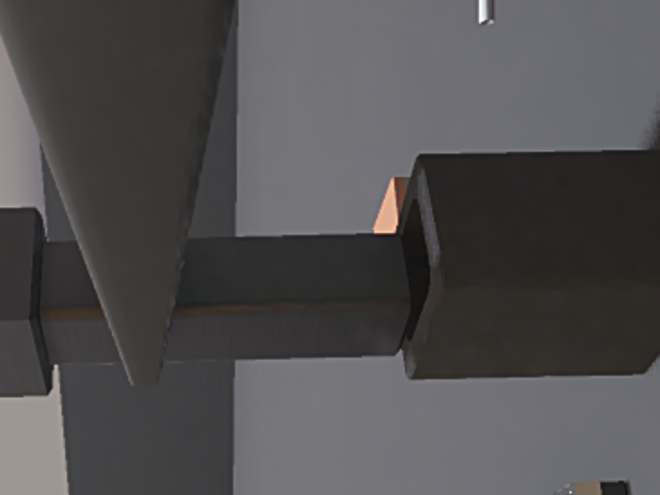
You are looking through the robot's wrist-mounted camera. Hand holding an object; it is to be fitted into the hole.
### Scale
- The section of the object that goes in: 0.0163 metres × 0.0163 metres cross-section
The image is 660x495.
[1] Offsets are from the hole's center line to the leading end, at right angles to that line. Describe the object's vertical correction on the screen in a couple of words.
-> Move it up
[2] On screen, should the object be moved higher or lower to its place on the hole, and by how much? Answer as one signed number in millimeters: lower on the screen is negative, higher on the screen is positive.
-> +4 mm
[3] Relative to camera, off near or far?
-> Far
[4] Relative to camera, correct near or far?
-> Near
